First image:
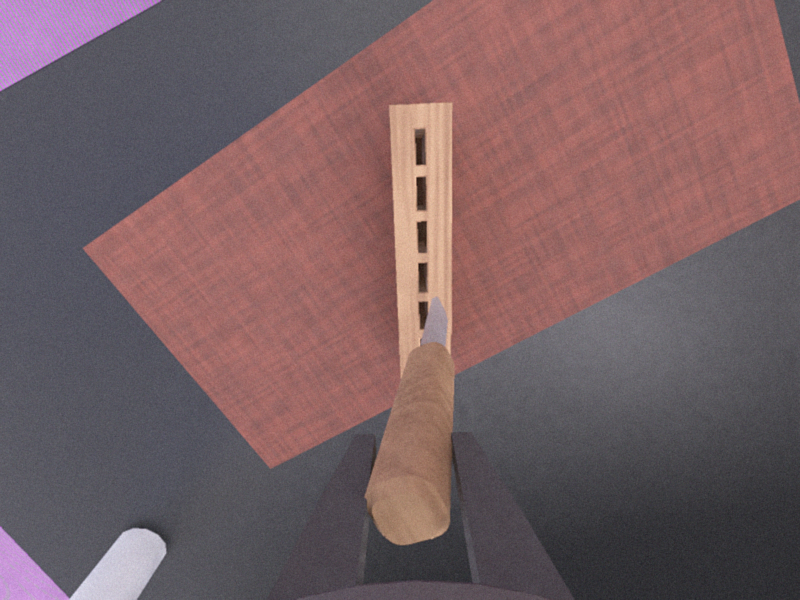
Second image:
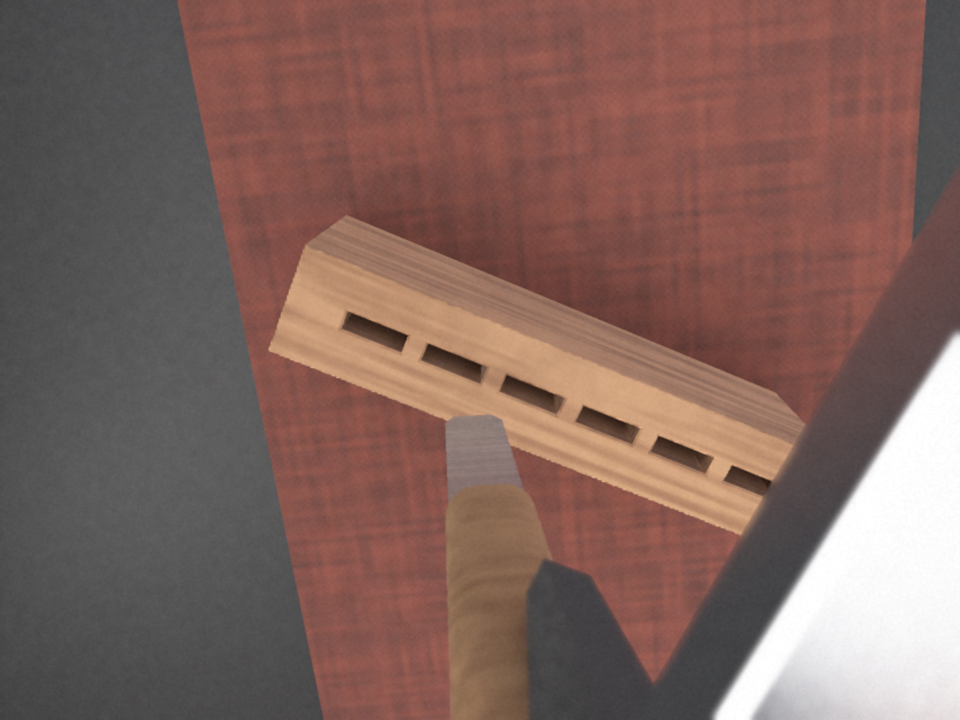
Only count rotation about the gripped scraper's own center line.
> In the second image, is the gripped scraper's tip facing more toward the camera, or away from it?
Away

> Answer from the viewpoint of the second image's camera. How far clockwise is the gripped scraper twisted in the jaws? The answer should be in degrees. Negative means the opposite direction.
-25.0

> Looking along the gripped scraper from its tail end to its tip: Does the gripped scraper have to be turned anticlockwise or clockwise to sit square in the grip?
Clockwise
